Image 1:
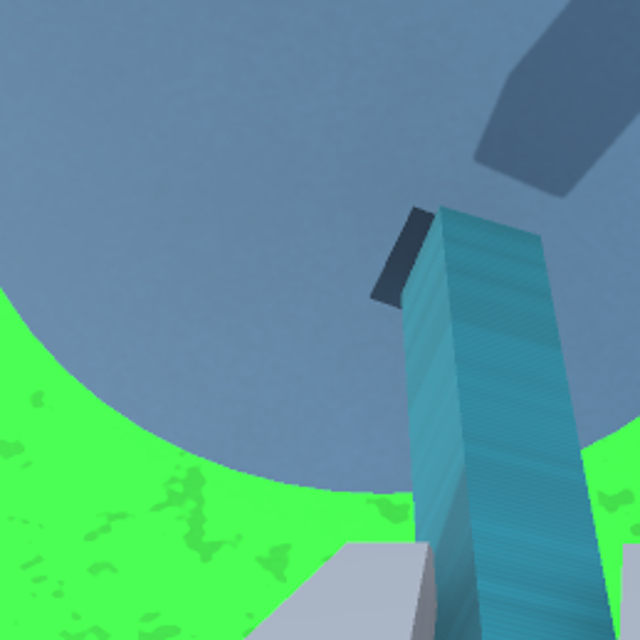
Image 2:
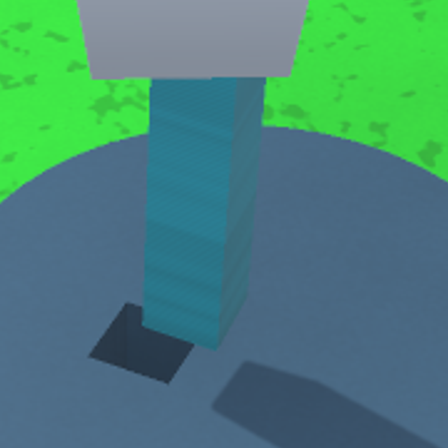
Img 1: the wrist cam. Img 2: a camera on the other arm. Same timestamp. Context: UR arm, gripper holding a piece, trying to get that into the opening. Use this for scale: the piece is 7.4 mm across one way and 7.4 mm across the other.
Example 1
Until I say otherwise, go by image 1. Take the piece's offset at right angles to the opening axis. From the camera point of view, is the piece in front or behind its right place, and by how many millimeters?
In front, 4.5 mm
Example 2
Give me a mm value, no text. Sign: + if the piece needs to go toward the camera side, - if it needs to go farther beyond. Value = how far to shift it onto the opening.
-4.5
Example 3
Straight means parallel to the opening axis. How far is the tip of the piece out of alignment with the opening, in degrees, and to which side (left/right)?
4 degrees, left
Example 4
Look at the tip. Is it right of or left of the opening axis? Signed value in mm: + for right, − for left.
1.8
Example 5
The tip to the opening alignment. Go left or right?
left
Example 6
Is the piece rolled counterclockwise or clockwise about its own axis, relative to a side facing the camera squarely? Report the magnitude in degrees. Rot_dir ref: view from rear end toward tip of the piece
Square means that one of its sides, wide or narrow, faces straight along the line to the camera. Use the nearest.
clockwise, 27°
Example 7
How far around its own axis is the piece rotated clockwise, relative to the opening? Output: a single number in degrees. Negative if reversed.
-2
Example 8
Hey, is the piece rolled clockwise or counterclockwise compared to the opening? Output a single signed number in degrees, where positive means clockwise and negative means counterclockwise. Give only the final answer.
-2
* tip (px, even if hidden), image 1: (470, 260)
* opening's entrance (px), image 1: (444, 271)
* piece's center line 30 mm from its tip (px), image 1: (504, 545)
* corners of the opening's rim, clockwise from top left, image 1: (413, 206), (521, 245), (475, 335), (368, 297)
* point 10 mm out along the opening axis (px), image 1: (440, 352)
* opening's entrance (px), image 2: (147, 342)
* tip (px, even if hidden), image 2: (194, 315)
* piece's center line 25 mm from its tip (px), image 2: (206, 115)
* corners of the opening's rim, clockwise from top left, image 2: (126, 301), (205, 328), (168, 384), (87, 356)
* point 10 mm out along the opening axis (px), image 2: (147, 264)
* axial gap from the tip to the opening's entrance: 5.5 mm
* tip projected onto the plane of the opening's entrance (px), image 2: (193, 358)
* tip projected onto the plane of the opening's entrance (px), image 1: (471, 219)
